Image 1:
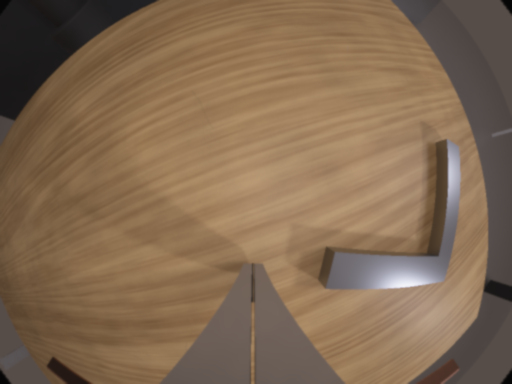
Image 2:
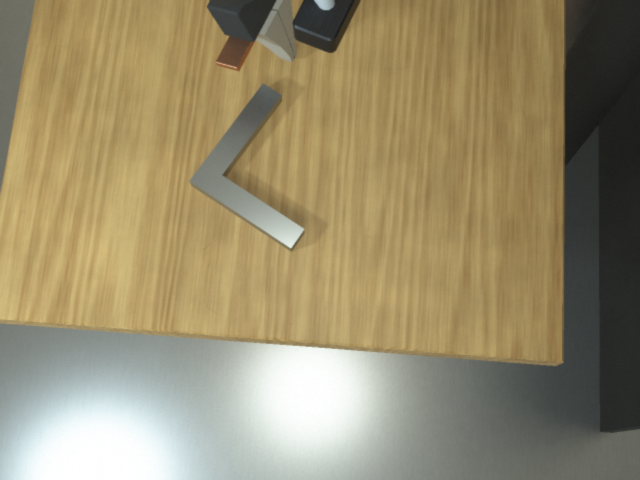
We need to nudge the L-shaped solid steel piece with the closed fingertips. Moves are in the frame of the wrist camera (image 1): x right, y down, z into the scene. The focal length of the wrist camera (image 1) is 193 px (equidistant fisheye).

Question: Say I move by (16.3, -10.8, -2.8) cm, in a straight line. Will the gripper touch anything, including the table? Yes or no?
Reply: No
